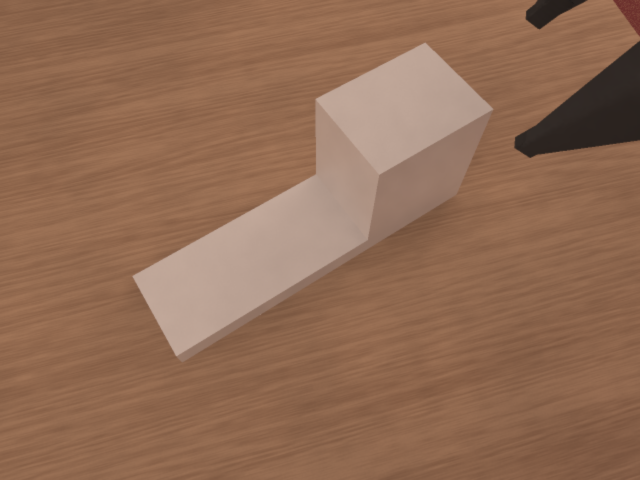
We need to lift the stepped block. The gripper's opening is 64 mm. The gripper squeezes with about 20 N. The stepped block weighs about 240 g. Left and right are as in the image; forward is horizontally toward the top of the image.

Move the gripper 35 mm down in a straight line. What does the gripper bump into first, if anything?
Nothing
